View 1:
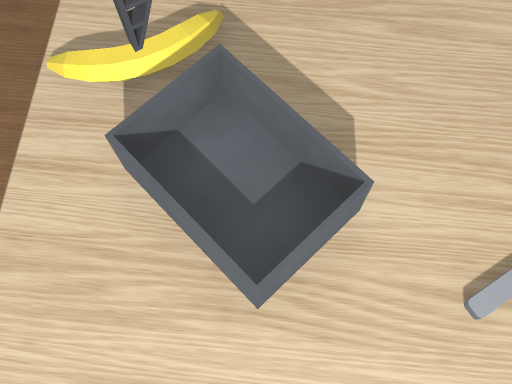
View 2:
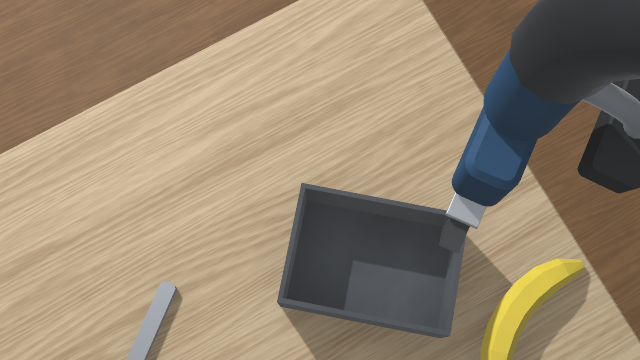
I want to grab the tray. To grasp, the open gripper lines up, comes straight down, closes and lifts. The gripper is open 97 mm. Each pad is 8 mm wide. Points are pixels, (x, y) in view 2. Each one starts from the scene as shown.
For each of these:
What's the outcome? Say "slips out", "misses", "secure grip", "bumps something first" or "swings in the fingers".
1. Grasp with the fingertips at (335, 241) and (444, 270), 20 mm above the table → bumps something first
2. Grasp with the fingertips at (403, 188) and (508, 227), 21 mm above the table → misses
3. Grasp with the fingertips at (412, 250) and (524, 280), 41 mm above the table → secure grip
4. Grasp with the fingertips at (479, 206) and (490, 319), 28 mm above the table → misses
